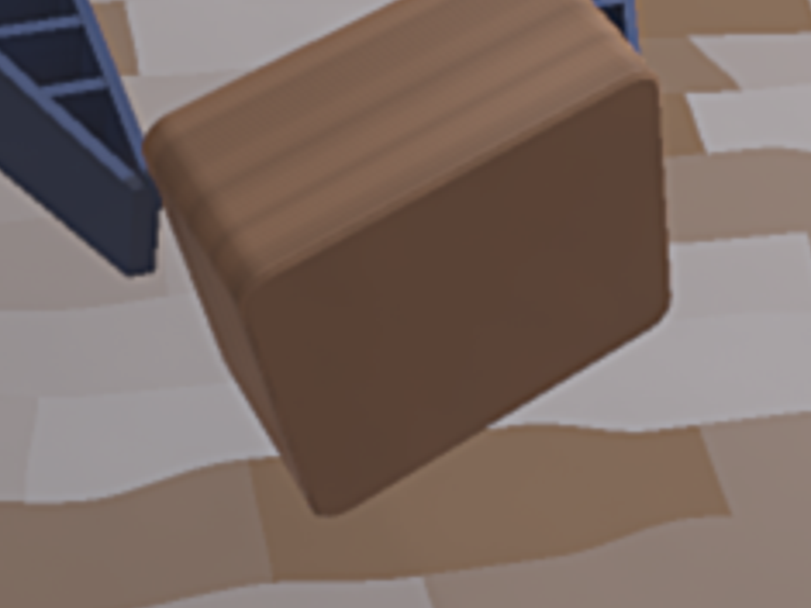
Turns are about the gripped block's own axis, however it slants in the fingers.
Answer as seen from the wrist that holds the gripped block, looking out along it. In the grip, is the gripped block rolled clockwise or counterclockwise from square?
Clockwise
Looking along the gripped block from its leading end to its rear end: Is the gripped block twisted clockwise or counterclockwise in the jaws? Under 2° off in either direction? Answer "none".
Counterclockwise
